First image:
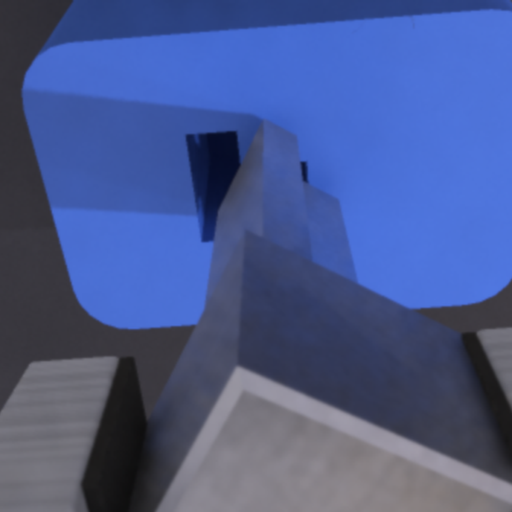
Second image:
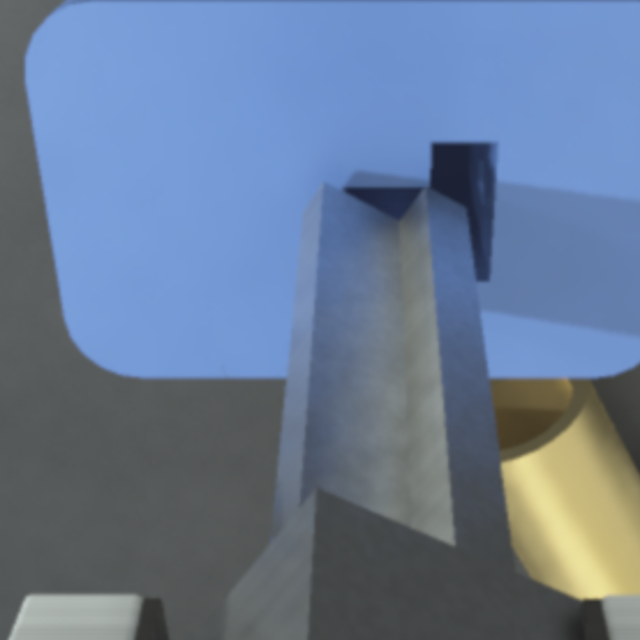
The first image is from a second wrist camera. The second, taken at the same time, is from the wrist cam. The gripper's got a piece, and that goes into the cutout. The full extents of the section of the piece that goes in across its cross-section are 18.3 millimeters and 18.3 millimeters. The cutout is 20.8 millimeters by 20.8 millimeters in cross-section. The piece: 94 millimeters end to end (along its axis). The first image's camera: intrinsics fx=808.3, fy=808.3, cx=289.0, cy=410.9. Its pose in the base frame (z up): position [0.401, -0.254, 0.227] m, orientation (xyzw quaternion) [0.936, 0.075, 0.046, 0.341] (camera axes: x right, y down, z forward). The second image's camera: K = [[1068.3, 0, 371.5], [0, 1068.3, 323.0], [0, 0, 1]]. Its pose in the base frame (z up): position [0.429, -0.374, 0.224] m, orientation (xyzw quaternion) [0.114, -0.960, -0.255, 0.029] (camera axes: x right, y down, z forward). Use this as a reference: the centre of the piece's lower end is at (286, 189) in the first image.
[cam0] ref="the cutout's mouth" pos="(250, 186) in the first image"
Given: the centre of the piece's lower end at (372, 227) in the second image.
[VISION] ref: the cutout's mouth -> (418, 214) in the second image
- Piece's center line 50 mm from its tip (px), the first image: (295, 315)
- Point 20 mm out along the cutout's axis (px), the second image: (424, 281)
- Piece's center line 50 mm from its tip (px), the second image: (372, 497)
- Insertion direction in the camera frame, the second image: [0.00, -0.50, 0.87]
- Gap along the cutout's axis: 3.3 mm
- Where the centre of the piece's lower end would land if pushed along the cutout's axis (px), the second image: (372, 217)
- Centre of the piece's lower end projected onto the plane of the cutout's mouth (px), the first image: (286, 181)
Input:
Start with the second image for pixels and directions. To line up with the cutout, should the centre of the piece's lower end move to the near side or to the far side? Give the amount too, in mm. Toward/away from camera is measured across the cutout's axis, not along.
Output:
Near side, 0.1 mm
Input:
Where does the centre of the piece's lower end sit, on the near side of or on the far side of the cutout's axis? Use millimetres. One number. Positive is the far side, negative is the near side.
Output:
0.1
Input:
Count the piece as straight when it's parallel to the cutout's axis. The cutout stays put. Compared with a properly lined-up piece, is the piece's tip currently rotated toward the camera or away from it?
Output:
The tip is rotated 7.1° toward the camera.
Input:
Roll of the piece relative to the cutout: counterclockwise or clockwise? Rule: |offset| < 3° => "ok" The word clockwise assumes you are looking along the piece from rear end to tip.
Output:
Clockwise
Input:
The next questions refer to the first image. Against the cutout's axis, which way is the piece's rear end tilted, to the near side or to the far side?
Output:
Near side
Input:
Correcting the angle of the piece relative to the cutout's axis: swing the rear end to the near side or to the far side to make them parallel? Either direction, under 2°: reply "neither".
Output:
Far side
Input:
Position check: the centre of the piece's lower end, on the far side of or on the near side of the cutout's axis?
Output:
Near side
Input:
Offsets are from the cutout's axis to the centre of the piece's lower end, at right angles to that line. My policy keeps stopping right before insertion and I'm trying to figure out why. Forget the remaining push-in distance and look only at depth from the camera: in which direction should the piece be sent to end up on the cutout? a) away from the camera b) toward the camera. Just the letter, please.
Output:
a
